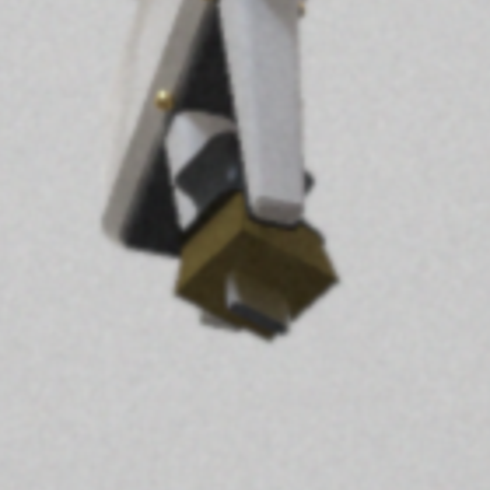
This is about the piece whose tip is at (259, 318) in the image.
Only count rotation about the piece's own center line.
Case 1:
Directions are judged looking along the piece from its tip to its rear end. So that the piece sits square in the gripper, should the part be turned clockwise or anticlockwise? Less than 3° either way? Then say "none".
Anticlockwise
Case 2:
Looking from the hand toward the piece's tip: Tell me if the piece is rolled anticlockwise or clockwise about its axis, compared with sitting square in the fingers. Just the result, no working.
Anticlockwise
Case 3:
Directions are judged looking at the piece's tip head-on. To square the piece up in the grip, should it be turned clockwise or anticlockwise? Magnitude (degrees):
Anticlockwise, 20°
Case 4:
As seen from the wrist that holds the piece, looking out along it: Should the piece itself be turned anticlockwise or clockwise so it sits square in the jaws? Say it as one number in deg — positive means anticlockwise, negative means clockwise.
-20
